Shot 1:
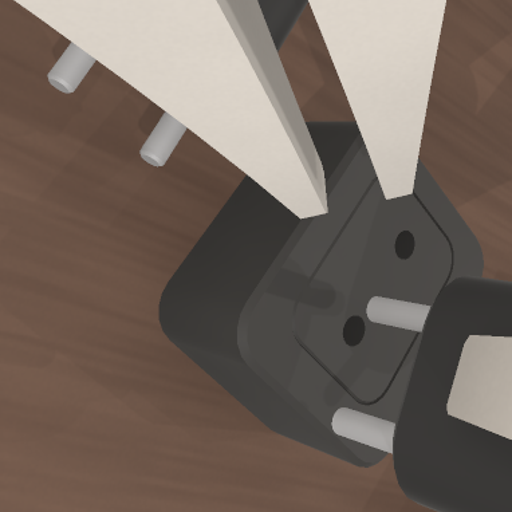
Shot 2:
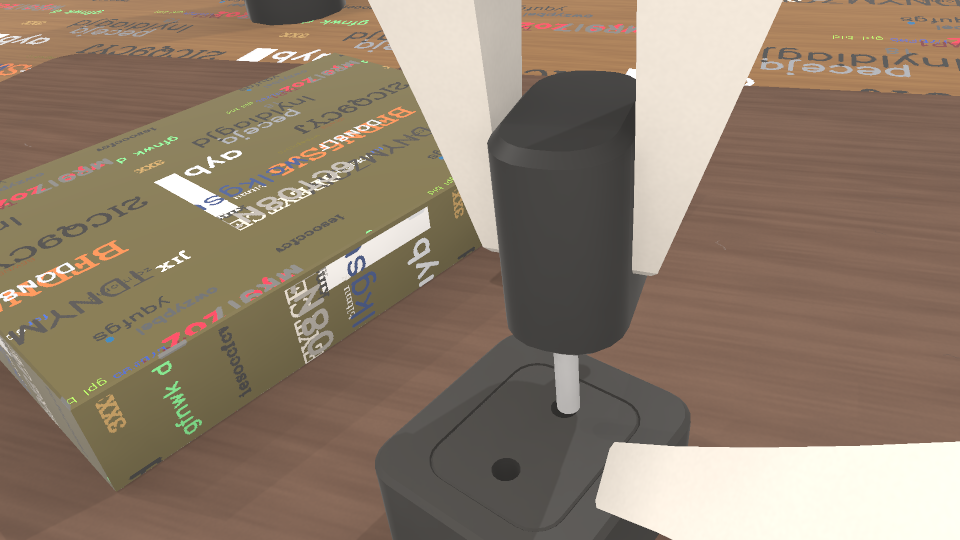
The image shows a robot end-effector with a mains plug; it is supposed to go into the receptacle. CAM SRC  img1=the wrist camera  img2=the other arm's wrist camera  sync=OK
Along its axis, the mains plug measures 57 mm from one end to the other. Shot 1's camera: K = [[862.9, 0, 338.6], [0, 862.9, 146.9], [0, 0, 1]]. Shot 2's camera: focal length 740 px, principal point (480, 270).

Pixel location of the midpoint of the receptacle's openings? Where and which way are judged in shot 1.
(380, 286)
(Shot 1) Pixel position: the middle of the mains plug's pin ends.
(356, 363)
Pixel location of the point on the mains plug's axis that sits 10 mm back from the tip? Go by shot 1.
(401, 375)
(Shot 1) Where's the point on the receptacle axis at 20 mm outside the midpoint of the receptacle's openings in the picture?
(468, 303)
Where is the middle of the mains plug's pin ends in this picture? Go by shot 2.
(581, 373)
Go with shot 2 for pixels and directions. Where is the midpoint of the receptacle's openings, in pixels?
(536, 437)
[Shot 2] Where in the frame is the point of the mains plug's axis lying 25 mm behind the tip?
(578, 273)
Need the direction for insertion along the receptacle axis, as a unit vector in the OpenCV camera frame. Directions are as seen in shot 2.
[0.08, 0.82, 0.57]
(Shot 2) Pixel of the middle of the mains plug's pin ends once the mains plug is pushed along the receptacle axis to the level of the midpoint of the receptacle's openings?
(582, 391)
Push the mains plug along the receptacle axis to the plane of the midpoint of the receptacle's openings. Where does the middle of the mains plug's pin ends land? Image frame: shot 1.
(336, 357)
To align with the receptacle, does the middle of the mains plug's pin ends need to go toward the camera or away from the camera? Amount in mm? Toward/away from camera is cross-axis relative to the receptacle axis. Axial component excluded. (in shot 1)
7.0 mm away
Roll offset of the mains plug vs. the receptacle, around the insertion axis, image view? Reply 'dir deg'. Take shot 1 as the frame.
ccw 18
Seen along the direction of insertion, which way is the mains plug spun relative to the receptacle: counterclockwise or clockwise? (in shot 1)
It's spun counterclockwise.
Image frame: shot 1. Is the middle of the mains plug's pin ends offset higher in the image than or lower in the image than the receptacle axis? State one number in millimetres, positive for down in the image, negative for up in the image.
13.6
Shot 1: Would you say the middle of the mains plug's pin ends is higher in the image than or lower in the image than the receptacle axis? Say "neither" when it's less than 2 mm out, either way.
Lower
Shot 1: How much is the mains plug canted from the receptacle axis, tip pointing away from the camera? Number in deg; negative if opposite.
-1
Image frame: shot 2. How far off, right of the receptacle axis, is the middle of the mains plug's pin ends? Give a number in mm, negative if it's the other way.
9.2
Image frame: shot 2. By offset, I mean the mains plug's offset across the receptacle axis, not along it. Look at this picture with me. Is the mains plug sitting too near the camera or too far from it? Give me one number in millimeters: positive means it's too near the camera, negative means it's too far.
-12.2 mm
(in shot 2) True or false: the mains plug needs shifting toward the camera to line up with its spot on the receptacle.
True
